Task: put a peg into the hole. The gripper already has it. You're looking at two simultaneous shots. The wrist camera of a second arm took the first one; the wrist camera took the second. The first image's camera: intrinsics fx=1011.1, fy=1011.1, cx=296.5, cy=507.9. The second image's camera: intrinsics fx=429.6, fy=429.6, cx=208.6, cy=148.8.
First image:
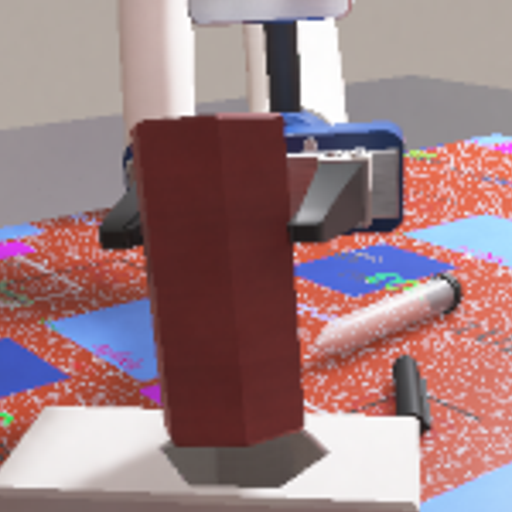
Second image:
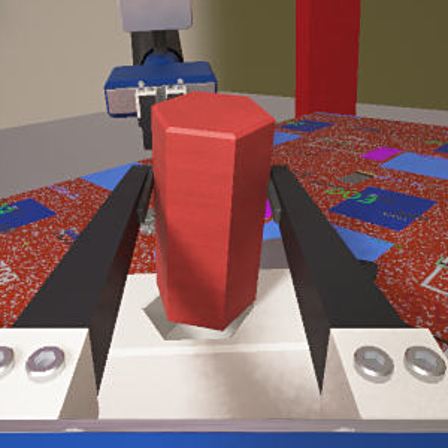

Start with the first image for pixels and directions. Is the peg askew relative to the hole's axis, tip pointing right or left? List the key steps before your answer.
Tip at [233, 430]
50 mm back along its center line: [216, 242]
If it were straight, that would be at [225, 249]
The difference has a component of 9.2 px left
At about 3.95 px/mm, that's 9.2 / 3.95 = 2.3 mm
Its tail end leans asin(2.3 / 50) = 3° that way, so its tip points right
=> right
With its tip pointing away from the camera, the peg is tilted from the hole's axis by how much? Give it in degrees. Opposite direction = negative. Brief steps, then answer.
If it were straight, the peg would be seen about 64° from end-on
It's seen about 76° from end-on
Its tail end leans 76 - 64 = 12° away from the camera, so its tip points towards the camera
=> -12
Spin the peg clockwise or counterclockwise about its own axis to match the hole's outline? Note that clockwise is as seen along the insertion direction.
counterclockwise
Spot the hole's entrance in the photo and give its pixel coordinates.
[243, 449]
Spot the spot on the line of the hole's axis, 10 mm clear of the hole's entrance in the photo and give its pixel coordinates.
[242, 417]
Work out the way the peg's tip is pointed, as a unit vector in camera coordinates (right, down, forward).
[0.07, 0.94, 0.32]
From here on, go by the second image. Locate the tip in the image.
[204, 293]
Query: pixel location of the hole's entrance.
[199, 304]
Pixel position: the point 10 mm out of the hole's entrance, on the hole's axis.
[197, 283]
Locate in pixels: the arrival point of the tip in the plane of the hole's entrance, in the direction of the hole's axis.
[205, 305]
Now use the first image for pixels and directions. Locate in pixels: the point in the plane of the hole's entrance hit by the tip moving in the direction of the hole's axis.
[234, 448]
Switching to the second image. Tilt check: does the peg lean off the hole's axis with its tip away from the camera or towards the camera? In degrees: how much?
away, 12°
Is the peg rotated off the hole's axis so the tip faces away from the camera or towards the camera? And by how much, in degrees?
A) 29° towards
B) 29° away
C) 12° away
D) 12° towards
C
